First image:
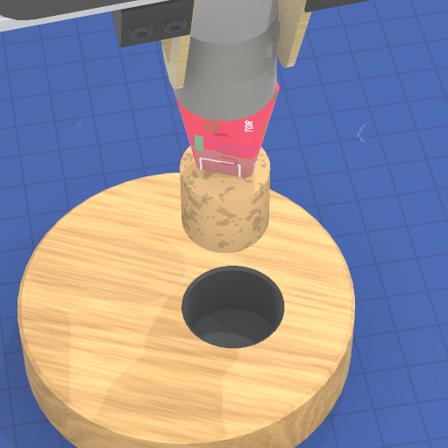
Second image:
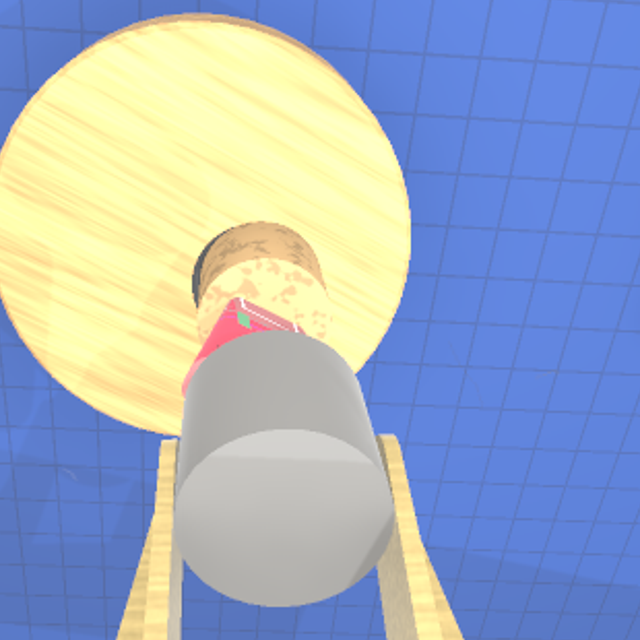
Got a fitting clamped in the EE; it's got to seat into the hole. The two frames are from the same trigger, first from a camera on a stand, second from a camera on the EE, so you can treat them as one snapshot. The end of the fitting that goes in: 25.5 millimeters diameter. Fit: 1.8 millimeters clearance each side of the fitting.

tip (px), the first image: (225, 220)
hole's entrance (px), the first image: (233, 306)
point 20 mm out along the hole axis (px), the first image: (233, 265)
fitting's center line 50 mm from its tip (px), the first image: (224, 103)
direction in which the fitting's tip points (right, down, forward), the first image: [0.03, 0.61, 0.79]
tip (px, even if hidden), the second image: (260, 279)
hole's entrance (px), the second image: (254, 285)
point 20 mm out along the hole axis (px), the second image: (256, 317)
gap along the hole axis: 26.9 mm
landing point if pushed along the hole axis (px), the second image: (256, 239)
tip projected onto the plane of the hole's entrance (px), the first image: (225, 276)
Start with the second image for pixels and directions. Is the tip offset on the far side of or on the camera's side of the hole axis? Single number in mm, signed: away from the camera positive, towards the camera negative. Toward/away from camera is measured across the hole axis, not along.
-11.4
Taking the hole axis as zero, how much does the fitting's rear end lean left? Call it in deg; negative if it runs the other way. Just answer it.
0.0
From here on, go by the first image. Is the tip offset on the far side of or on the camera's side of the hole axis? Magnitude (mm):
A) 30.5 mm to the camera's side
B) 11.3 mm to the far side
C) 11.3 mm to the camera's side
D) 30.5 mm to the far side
B
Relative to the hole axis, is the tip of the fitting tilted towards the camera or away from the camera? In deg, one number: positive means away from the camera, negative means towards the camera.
0.0
